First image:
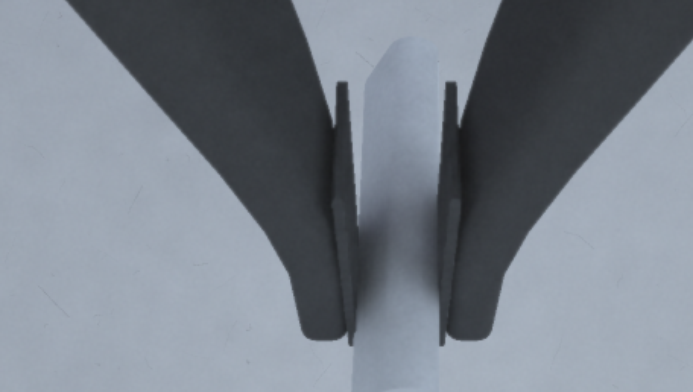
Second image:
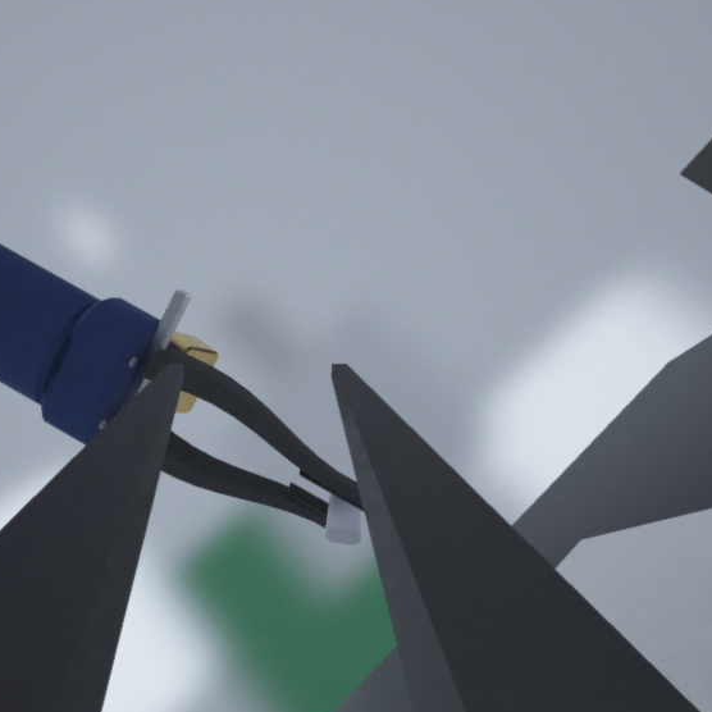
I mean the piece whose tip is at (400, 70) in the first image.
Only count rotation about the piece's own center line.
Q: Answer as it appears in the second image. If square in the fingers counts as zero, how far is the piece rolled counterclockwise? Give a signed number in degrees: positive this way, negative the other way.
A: 24
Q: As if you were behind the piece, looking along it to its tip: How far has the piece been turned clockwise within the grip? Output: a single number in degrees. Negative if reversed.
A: 24
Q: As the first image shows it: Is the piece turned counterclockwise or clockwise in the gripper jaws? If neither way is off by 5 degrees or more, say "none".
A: clockwise
